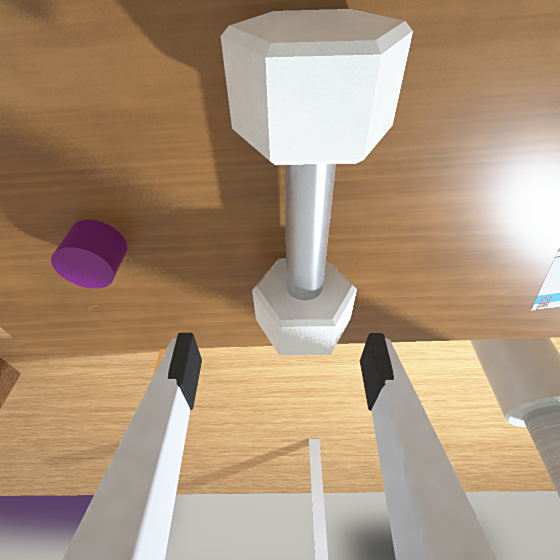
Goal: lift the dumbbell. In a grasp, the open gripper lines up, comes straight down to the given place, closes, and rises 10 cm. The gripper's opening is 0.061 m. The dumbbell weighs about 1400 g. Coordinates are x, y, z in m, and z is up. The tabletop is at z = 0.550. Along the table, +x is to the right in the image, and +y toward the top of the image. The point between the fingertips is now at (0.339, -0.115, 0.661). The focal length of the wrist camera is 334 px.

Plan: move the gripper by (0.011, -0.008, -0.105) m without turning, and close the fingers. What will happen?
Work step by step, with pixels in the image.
Open fingertips: (249, 203) and (350, 204)
Their height above the table: 0.006 m
Way in: clear.
The fingers overlap it by 0.036 m from their tips.
Width at the pads: 0.022 m
Once gripped, the pads press on it head-on.
Weight: about 1400 g
Center of mass: (307, 225), 0.003 m horizontally from the middle of where it's gripped
The pads can hold that.
Answer: It's held firmly, and lifts cleanly.

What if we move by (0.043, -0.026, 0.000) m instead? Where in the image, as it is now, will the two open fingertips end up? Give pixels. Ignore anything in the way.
(309, 380) and (452, 381)

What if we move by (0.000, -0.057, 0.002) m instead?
(218, 413) and (343, 414)

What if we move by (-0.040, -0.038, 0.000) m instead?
(124, 391) and (259, 392)

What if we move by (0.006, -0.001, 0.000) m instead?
(215, 347) and (379, 348)
